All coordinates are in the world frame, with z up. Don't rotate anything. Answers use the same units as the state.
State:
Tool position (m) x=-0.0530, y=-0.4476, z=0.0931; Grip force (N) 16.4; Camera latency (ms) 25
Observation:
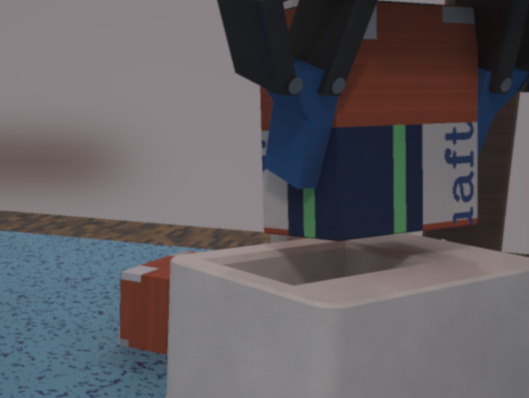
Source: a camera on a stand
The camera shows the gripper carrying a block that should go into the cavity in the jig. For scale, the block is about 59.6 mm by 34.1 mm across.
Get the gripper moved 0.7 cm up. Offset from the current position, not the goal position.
x=0.0000, y=0.0000, z=0.0070
